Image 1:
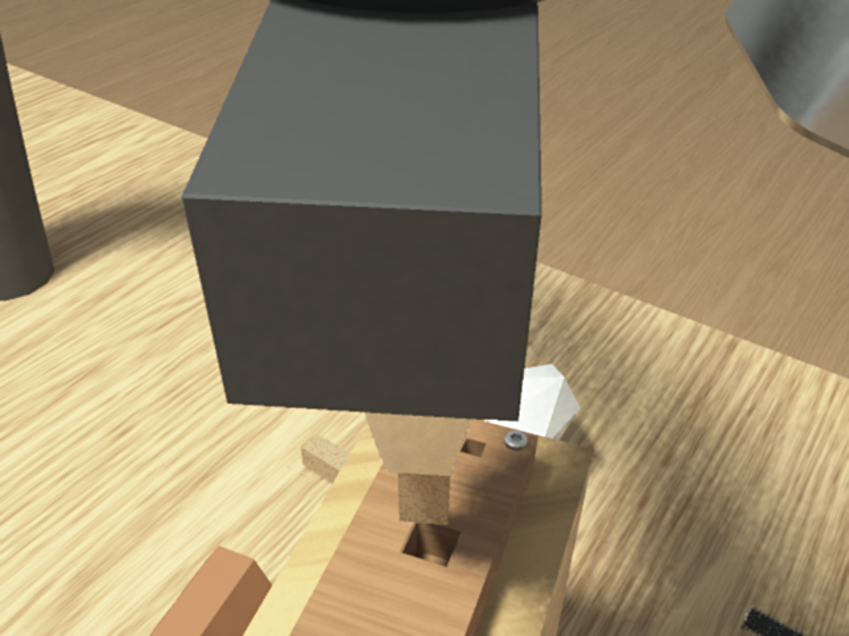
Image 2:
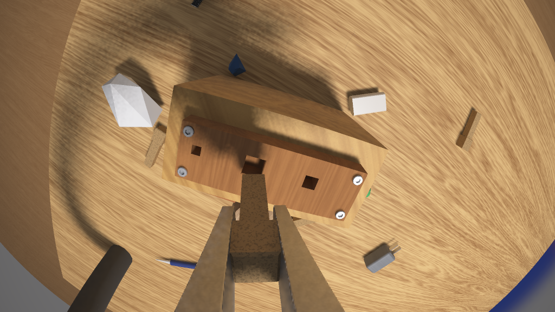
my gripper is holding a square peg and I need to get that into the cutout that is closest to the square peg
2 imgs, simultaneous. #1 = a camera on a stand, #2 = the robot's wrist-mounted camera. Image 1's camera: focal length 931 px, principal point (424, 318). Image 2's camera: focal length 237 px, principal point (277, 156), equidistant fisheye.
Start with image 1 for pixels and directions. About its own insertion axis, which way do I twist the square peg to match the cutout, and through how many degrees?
Clockwise, through 15 degrees.
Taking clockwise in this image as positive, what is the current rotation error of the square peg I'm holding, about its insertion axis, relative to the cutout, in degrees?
-15°
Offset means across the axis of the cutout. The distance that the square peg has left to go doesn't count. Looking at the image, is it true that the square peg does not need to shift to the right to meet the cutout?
No
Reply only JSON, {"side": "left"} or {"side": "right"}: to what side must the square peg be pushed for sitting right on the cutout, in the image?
{"side": "right"}
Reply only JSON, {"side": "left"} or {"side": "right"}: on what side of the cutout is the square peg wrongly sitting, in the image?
{"side": "left"}
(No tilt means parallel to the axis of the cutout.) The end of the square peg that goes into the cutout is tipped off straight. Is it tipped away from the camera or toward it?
away
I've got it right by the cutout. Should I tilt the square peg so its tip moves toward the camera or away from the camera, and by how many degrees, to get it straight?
Tip toward the camera, 6°
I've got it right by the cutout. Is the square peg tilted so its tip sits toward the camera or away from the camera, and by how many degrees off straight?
Tip away from the camera, 6°
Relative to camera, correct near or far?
Far
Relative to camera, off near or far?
Near
